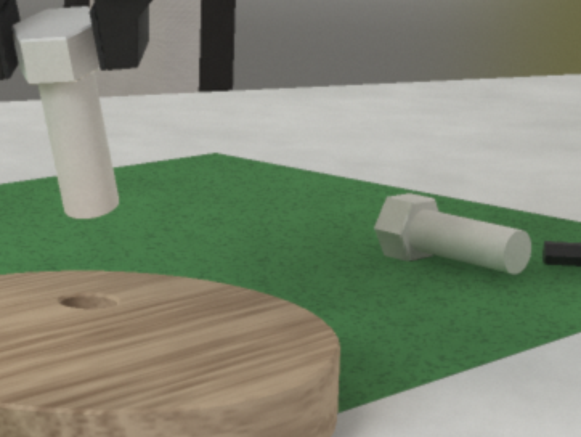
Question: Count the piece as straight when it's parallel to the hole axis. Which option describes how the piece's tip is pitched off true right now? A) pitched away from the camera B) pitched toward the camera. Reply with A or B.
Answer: A

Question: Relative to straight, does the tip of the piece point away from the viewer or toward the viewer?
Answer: away

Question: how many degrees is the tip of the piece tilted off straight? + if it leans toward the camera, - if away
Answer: -15.5°

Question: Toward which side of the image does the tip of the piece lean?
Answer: Right

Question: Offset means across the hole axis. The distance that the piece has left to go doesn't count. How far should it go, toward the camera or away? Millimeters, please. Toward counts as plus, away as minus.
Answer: +5 mm

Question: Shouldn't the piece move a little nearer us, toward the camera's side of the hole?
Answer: Yes
